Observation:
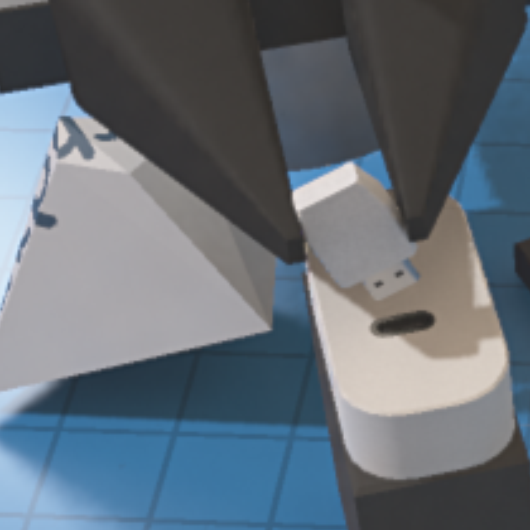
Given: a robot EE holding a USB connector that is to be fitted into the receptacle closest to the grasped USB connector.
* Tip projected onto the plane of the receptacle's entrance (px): [402, 324]
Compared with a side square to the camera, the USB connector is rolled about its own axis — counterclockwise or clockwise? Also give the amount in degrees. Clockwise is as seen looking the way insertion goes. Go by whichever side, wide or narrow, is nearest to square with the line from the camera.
Clockwise, 14°
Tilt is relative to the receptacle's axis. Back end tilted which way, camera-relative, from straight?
Toward the camera.
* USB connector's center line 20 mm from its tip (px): [338, 205]
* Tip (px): [397, 287]
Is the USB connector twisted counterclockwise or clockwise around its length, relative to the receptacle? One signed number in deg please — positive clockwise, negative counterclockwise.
0
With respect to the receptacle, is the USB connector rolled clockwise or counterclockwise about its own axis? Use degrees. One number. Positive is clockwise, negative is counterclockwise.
0
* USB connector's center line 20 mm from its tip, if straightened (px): [384, 189]
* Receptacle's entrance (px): [402, 324]
